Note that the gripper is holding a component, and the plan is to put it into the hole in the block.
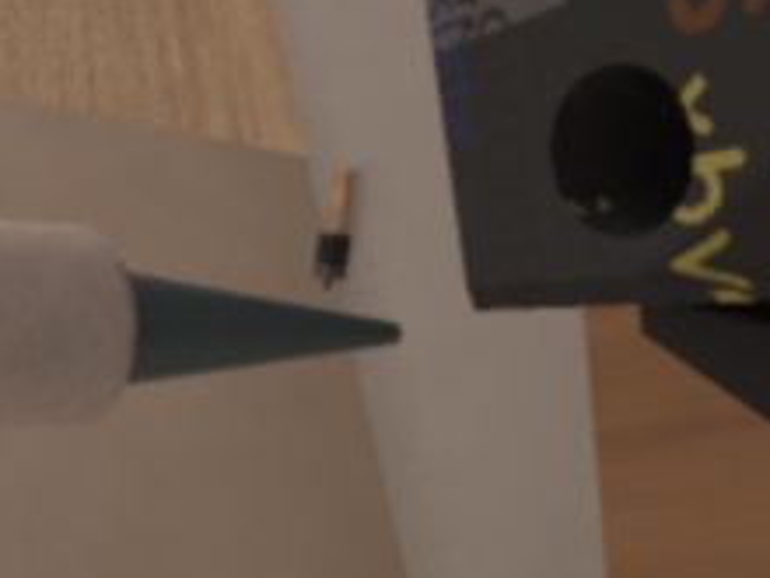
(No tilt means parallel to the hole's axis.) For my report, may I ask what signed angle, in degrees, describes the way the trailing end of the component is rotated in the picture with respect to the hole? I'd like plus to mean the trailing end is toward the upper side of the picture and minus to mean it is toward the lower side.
+8°

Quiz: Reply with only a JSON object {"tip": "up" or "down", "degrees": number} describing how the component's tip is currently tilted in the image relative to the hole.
{"tip": "down", "degrees": 8}

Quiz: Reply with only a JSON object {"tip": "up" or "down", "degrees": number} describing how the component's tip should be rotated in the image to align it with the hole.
{"tip": "up", "degrees": 8}

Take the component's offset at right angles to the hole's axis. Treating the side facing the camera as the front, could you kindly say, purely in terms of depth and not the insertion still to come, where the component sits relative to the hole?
Behind it

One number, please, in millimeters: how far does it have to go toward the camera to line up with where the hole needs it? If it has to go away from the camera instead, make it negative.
+8 mm

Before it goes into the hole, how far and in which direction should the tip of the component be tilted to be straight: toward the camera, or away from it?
7° toward the camera

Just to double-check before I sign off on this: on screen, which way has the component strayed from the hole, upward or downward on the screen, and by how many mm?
Downward, 10 mm
